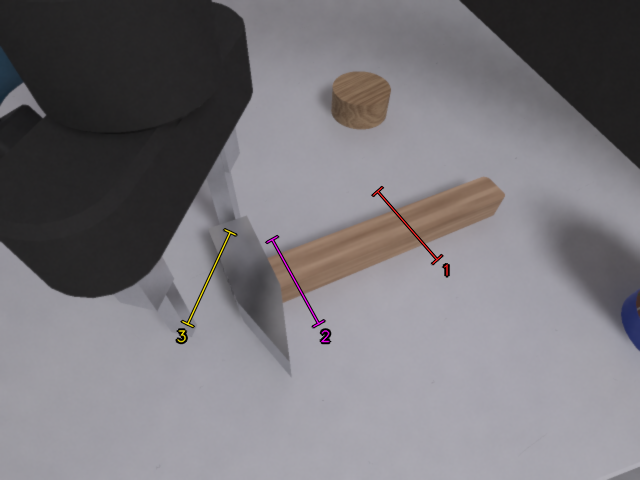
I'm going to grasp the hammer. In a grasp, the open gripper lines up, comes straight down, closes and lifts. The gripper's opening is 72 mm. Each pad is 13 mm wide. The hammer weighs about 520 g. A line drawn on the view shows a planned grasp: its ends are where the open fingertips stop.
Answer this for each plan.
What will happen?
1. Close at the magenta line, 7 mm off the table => It's held firmly, and lifts cleanly.
